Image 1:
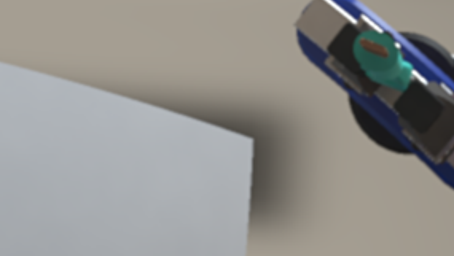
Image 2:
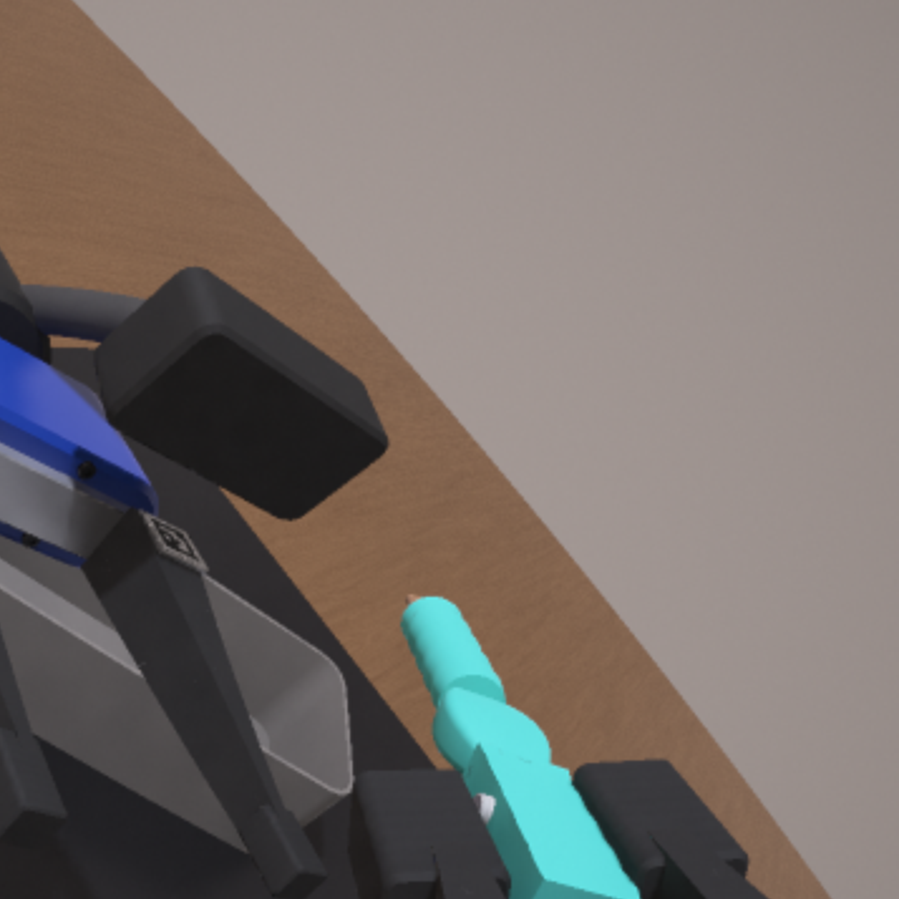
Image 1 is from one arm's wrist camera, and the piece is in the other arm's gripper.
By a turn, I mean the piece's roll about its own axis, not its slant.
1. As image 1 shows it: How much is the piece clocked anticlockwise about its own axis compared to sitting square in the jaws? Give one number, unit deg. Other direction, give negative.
20
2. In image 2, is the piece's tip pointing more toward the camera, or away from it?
Away
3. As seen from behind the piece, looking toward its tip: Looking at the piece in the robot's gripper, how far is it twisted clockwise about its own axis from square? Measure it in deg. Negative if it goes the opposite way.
20
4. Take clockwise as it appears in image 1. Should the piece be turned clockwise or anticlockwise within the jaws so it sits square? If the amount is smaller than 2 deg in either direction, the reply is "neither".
Clockwise
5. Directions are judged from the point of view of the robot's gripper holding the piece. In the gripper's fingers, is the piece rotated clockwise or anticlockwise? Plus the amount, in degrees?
Clockwise, 20 deg
